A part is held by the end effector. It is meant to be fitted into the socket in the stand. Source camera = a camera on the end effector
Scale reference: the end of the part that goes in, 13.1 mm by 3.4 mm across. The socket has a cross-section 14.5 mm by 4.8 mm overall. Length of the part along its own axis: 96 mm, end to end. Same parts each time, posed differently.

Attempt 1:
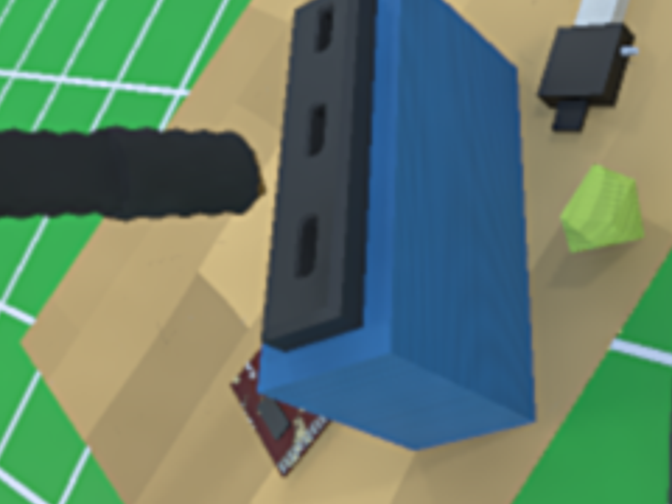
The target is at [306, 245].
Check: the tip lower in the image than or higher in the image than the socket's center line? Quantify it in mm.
higher, 8.3 mm
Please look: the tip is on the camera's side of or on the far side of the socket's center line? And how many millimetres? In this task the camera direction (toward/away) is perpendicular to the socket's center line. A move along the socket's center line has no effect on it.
far side, 11.7 mm
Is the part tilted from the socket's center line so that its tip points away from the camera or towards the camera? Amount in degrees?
away, 17°

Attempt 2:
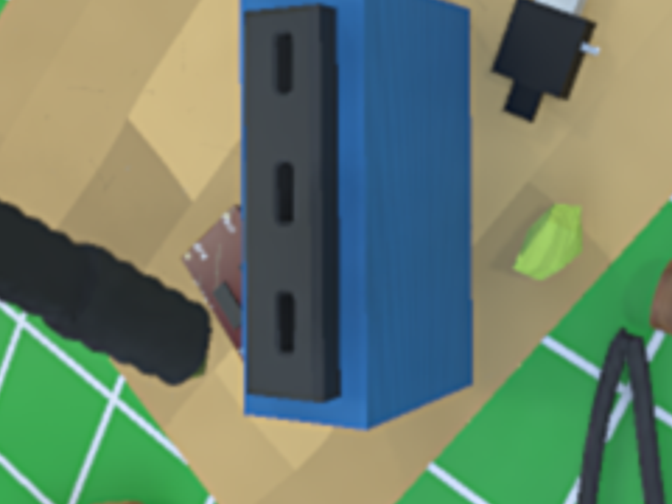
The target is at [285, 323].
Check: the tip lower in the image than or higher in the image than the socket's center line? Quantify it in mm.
lower, 2.4 mm
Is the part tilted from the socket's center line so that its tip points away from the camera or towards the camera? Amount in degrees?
away, 8°

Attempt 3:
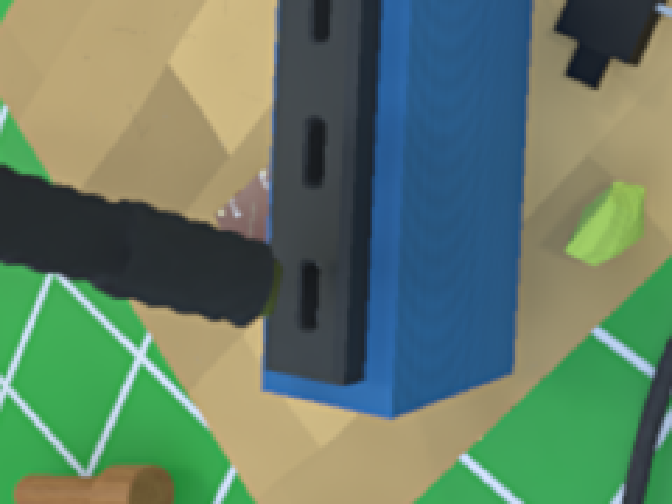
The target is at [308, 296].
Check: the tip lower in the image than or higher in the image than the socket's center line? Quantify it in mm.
higher, 2.4 mm
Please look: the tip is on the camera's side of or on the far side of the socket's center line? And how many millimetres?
far side, 2.0 mm
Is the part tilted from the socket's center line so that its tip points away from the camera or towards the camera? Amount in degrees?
towards, 3°

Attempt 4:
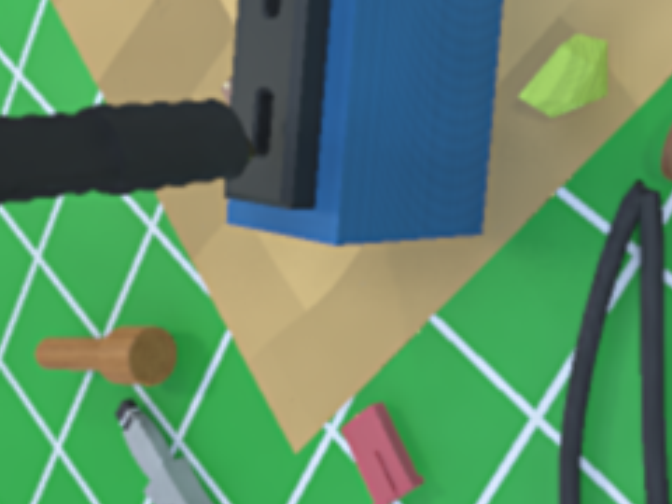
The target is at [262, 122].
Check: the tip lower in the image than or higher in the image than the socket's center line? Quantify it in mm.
lower, 3.4 mm
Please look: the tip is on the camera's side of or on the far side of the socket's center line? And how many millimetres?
camera's side, 0.5 mm
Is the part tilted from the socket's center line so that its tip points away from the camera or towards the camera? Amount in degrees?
away, 8°
